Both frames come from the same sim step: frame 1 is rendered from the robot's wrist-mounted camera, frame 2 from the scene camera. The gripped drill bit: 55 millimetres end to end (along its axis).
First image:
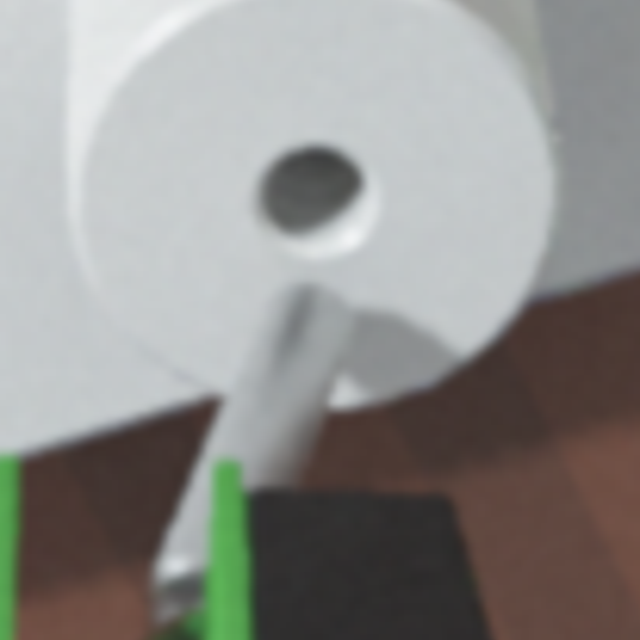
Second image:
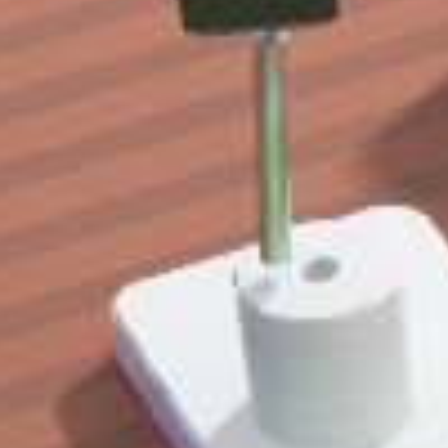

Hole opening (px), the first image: [315, 200]
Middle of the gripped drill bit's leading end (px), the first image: [309, 322]
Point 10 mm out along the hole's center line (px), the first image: [325, 325]
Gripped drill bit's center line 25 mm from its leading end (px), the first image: [197, 610]
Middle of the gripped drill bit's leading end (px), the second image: [275, 261]
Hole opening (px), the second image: [318, 268]
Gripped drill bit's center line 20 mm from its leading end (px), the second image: [270, 79]
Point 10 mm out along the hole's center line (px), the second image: [308, 187]
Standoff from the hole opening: 1.4 mm
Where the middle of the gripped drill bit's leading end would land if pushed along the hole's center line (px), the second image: [277, 272]
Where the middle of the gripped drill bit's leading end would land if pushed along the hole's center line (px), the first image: [308, 305]
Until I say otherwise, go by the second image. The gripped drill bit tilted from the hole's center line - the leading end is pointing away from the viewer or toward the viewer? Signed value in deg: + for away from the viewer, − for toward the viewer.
-10
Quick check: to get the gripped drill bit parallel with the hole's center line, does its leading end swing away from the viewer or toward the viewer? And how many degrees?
Away, 10°
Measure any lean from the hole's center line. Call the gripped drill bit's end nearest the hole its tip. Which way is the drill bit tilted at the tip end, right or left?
Left
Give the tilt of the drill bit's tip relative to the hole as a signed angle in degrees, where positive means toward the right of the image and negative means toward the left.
-5°
